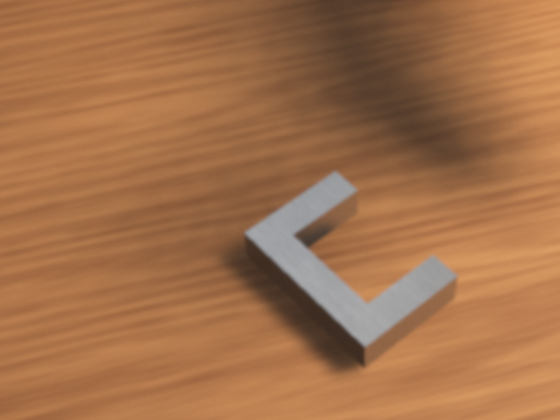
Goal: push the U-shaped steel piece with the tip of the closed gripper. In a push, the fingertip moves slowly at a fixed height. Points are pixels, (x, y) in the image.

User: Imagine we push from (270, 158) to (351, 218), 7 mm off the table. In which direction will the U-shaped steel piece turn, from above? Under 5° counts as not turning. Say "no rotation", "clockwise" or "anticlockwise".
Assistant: clockwise
